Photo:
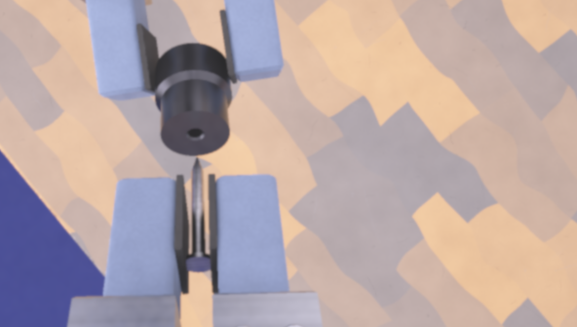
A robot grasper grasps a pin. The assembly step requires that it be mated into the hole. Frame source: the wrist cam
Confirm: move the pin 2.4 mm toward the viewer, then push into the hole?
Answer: Yes. It's already straight, so go ahead.
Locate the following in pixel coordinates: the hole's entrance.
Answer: (195, 134)
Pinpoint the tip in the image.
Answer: (197, 157)
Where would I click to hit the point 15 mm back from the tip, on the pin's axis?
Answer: (198, 209)
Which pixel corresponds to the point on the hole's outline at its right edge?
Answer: (202, 134)
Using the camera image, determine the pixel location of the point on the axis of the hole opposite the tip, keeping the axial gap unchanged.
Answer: (196, 151)
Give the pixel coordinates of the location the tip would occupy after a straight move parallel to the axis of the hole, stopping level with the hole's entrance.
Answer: (196, 140)
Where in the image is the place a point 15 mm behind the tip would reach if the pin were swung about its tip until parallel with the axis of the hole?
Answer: (199, 211)
